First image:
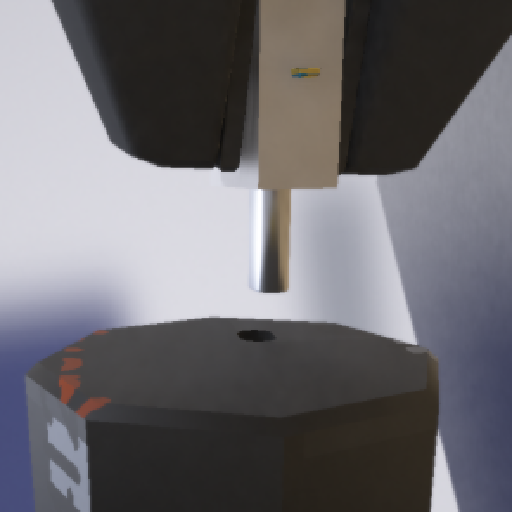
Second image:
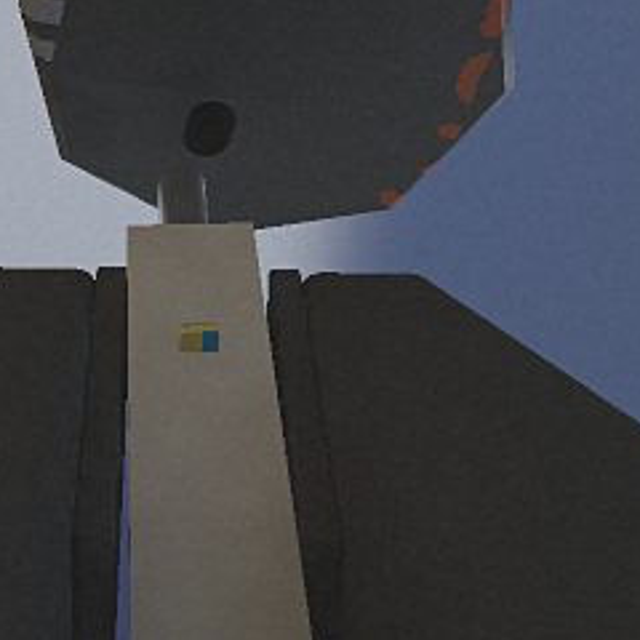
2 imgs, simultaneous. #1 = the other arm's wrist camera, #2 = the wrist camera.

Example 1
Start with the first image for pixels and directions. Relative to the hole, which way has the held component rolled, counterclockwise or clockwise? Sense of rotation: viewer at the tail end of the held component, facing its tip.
Counterclockwise

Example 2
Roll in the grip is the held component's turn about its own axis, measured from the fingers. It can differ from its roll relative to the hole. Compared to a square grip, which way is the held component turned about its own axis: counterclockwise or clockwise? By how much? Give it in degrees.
0°

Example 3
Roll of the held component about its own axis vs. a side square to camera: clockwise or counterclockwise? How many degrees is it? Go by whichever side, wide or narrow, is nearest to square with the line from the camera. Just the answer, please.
24° counterclockwise

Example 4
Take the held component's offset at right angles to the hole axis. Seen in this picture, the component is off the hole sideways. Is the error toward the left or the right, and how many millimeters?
Toward the right, 1.1 mm

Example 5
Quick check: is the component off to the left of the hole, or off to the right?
It's off to the right.

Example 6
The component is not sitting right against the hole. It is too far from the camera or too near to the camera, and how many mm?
Too far from the camera, by 2.9 mm.

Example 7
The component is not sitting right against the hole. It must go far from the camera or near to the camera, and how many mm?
Near to the camera, by 2.9 mm.
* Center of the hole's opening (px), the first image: (256, 335)
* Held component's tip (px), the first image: (268, 289)
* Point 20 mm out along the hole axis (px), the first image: (259, 109)
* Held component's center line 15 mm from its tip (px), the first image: (271, 124)
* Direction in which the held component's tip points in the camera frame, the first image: [0.00, 0.96, 0.29]
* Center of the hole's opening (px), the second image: (209, 129)
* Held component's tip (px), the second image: (180, 191)
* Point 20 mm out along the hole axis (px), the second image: (233, 357)
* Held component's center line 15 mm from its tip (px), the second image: (193, 369)
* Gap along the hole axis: 3.9 mm
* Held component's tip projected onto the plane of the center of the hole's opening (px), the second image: (178, 154)
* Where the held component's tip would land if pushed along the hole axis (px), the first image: (267, 329)
